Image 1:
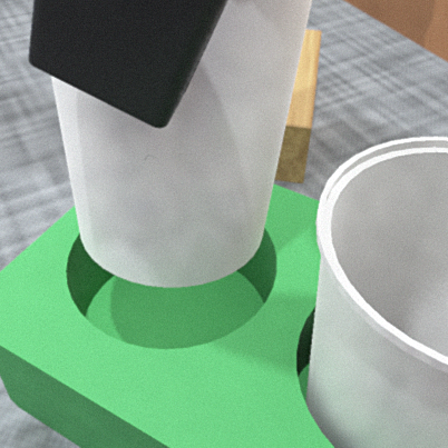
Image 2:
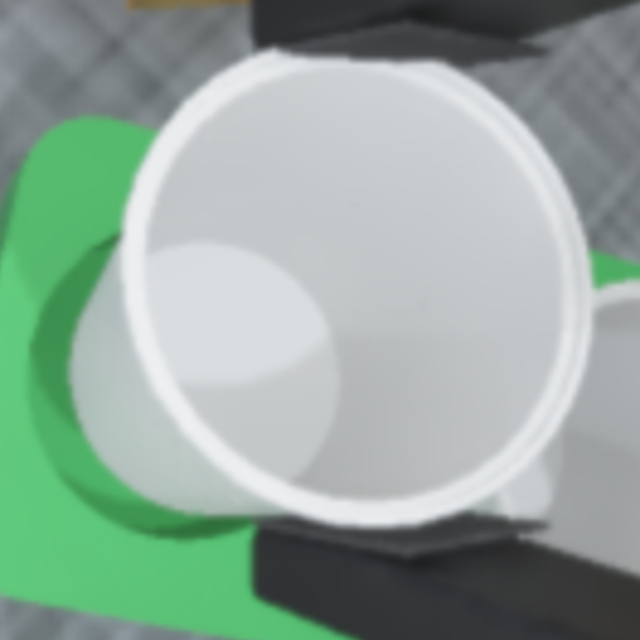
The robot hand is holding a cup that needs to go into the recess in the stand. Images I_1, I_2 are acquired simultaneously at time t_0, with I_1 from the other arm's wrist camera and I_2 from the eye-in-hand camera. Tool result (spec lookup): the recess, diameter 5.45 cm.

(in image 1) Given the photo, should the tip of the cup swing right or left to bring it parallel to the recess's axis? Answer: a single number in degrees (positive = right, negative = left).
3
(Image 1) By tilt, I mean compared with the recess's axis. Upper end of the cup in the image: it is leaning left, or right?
right
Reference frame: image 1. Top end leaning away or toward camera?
away
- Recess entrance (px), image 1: (172, 257)
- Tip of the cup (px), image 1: (172, 222)
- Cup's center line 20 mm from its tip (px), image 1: (173, 153)
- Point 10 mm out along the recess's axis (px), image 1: (171, 231)
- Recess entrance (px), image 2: (188, 379)
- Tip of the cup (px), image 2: (209, 374)
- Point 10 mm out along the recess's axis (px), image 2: (203, 377)
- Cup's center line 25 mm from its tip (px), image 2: (253, 347)
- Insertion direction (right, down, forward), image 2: [-0.31, 0.09, 0.95]
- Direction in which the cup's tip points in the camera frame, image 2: [-0.31, 0.21, 0.93]
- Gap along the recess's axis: 0.0129 m
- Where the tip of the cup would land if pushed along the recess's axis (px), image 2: (190, 377)
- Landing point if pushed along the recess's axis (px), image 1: (174, 257)
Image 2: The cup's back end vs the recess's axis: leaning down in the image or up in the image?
Up
